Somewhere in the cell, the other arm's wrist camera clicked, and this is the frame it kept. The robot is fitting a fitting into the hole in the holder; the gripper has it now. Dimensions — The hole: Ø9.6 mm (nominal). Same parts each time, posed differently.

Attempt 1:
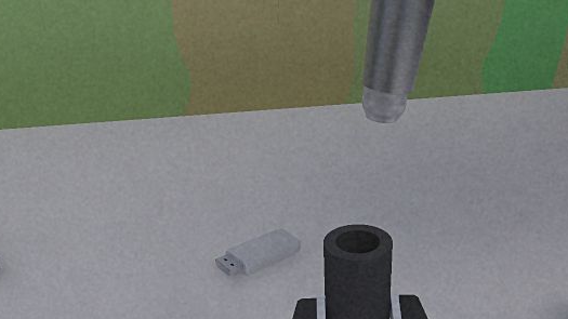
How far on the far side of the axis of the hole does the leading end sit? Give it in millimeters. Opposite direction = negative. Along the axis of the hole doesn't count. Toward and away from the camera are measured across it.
+1.6
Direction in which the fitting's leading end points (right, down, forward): [-0.13, 0.84, 0.53]

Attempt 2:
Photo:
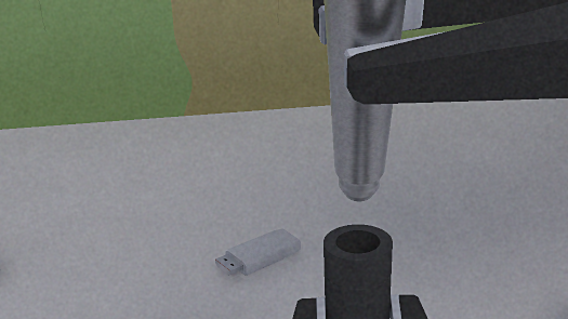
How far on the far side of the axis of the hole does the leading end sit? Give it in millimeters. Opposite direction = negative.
-0.4
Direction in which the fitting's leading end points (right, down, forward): [0.02, 0.63, 0.78]

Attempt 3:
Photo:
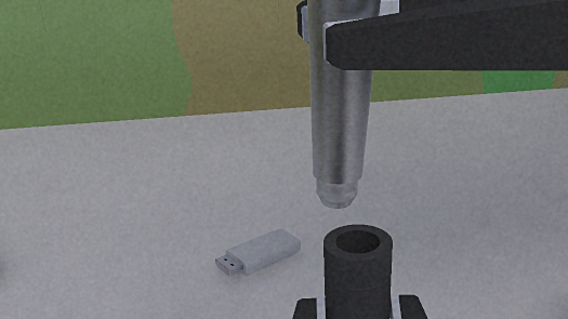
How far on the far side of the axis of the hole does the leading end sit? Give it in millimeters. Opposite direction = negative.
-1.5
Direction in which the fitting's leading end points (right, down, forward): [-0.02, 0.83, 0.55]

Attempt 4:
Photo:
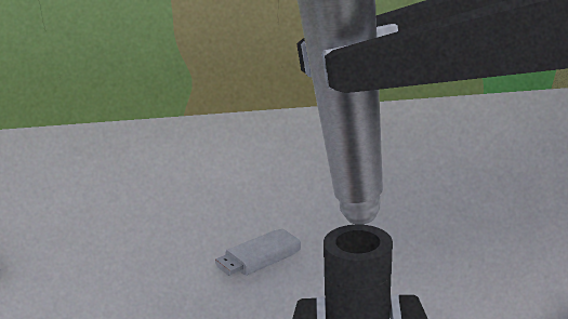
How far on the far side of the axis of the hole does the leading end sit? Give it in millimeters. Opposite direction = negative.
-1.2
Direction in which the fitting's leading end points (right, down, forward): [0.13, 0.78, 0.61]

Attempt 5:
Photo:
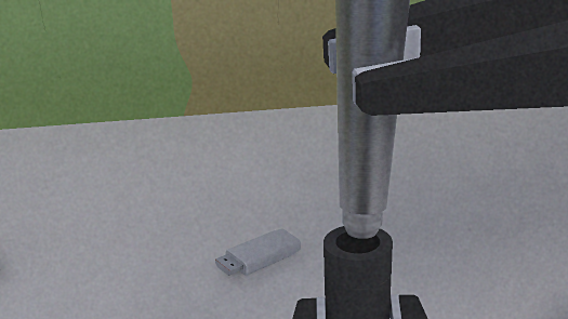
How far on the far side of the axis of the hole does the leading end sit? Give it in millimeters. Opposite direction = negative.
-1.1
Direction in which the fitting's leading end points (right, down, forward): [-0.01, 0.87, 0.49]

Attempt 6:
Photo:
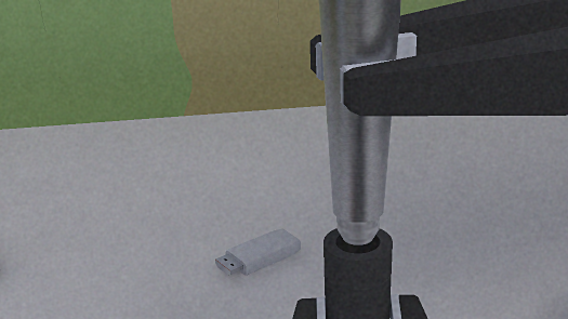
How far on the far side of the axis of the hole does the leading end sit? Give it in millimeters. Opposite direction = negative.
-8.7
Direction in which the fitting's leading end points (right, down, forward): [0.02, 0.81, 0.59]

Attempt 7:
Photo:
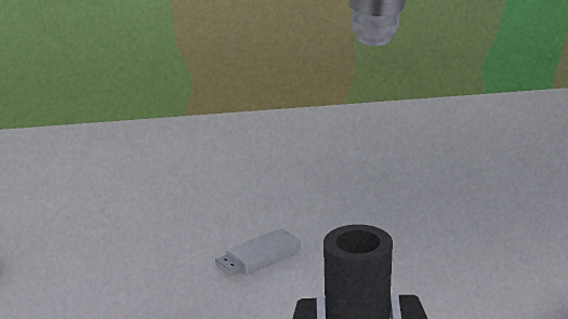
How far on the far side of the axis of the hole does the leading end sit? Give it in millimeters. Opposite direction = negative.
+1.1
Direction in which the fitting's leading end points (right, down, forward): [-0.03, 0.69, 0.73]

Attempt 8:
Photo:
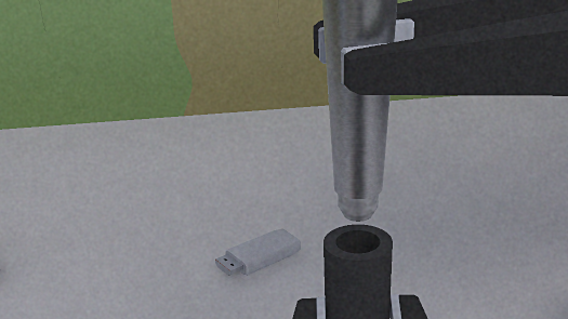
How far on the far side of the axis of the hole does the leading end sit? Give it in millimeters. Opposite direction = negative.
0.0
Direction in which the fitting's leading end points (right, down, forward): [0.02, 0.81, 0.59]
